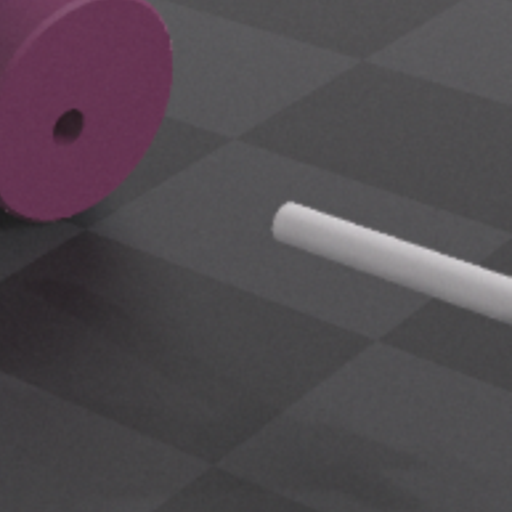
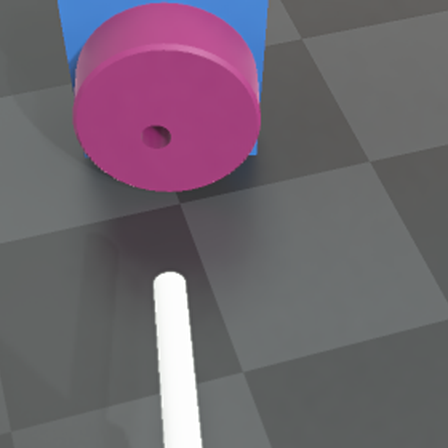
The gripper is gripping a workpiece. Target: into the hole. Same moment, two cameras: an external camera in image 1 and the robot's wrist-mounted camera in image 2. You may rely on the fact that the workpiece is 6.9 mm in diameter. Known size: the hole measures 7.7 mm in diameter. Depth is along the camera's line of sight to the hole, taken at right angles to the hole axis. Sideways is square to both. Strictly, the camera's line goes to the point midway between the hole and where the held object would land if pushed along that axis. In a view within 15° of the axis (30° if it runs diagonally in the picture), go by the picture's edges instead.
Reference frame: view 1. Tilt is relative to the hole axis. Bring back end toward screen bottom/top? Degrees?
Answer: Toward screen bottom, 7°

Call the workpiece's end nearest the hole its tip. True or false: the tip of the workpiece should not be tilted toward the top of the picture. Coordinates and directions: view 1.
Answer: False

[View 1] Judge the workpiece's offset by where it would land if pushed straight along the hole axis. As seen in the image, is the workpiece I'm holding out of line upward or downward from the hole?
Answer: upward

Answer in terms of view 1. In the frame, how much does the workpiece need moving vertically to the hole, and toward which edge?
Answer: 3.3 mm, toward the bottom edge

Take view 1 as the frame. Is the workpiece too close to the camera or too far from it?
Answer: Too far

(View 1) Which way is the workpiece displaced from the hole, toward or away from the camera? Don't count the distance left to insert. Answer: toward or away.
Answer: away

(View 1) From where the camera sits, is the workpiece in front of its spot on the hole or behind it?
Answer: behind
